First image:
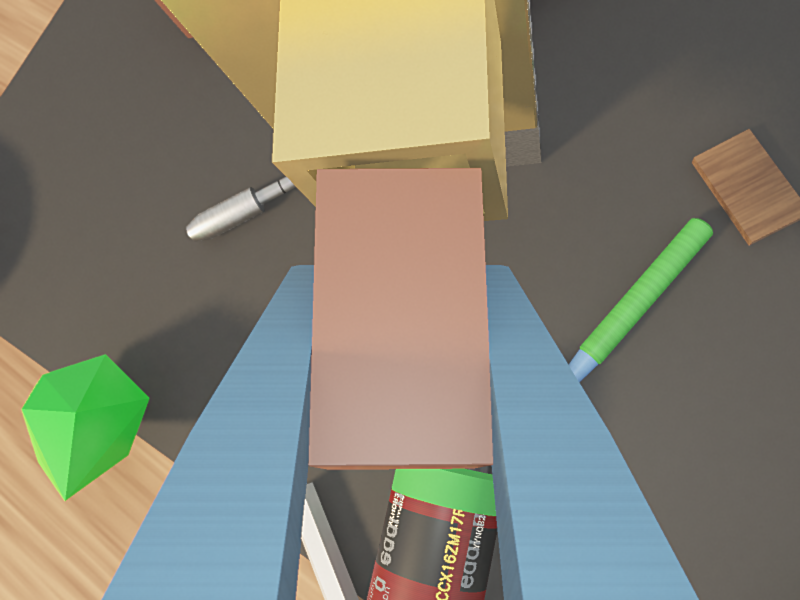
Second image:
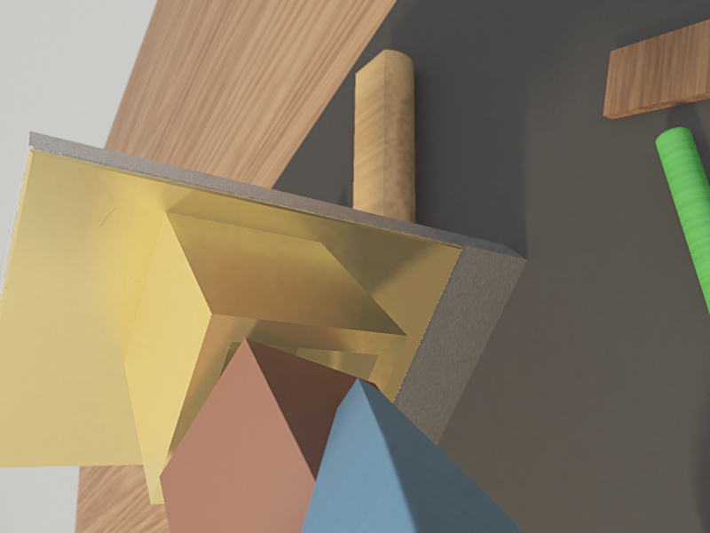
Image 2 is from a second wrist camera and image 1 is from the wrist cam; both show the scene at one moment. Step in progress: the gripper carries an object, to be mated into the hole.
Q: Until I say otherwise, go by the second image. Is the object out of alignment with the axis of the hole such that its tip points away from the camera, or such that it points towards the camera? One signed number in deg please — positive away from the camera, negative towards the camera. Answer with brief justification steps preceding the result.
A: Tip at [272, 426]
20 mm back along its center line: [302, 492]
If it were straight, that would be at [304, 493]
The difference has a component of 1.7 px towards the camera
At about 3.32 px/mm, that's 1.7 / 3.32 = 0.5 mm
Its back end leans asin(0.5 / 20) = 1° that way, so its tip points away from the camera
So: 1
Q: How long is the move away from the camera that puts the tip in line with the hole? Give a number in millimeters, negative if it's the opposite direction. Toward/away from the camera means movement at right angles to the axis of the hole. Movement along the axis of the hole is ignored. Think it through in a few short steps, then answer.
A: The second image: tip at [272, 426], hole at [284, 416]
The first image: tip at [399, 201], hole at [402, 193]
Let g be the gap along the axis, d the offset away from the second image's camera, and s the offset to the right in the second image
s ≈ -3.3 mm
In the second image it looks 0.6 mm out along the axis: 0.7 g + 0.71 d + 0.01 s = 0.6
In the first image it looks 1.8 mm out along the axis: 0.92 g + 0.3 d + 0.24 s = 1.8
Solving: g = 3.7 mm, d = -2.8 mm
So: 2.8
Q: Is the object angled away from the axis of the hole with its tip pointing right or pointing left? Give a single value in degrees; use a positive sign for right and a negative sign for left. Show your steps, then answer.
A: Tip at [272, 426]
20 mm back along its center line: [302, 492]
If it were straight, that would be at [304, 493]
The difference has a component of 1.1 px left
At about 5.29 px/mm, that's 1.1 / 5.29 = 0.2 mm
Its back end leans asin(0.2 / 20) = 1° that way, so its tip points right
So: 1
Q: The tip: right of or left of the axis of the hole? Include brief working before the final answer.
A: Tip at [272, 426], hole at [284, 416]
Gap along the axis ≈ 3.8 mm
Pushed straight in, it lands at [267, 415]
Its miss has a component of 14.8 px left
Scale that way ≈ 4.48 px/mm
Offset = 14.8 / 4.48 = 3.3 mm
So: Left
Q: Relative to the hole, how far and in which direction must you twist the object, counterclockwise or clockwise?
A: Twist it 14° counterclockwise.
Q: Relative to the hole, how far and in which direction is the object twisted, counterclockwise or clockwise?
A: It's twisted 14° clockwise.
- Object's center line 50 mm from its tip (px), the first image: [400, 406]
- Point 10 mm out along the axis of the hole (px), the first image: [402, 231]
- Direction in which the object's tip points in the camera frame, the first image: [-0.01, -0.96, 0.26]
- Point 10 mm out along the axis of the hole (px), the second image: [299, 446]
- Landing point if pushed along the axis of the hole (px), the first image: [399, 186]
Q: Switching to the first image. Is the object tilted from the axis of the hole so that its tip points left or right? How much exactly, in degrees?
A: 0°
